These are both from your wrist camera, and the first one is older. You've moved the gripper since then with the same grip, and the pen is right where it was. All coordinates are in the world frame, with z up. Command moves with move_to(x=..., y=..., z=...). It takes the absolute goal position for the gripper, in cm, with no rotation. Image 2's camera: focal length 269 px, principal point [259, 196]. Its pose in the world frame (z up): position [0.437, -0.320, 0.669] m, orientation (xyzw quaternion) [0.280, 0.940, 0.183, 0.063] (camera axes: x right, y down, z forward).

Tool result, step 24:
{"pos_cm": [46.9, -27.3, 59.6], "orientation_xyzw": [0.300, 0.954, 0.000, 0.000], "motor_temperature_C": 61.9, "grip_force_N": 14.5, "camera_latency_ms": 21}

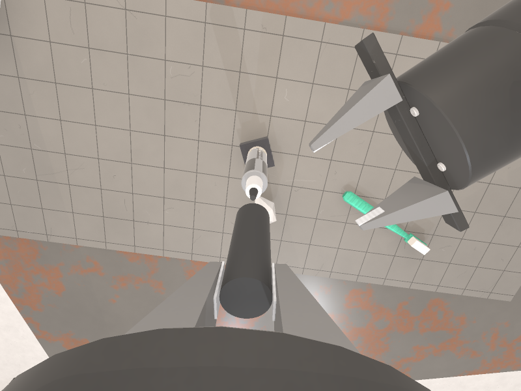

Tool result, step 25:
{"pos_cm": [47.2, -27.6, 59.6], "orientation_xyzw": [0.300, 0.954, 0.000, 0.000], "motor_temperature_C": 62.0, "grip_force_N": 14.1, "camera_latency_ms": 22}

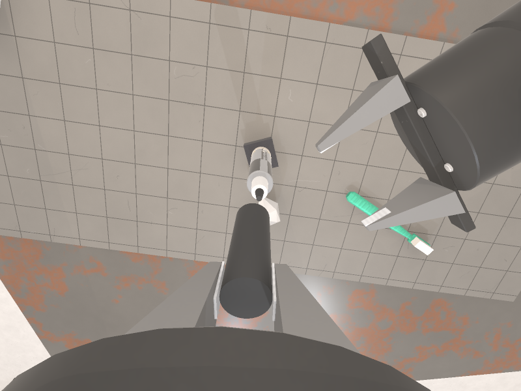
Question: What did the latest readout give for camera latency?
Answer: 22 ms

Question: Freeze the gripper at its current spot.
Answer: move_to(x=47.2, y=-27.6, z=59.6)

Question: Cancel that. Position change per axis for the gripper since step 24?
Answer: [0.3, -0.3, 0.0]
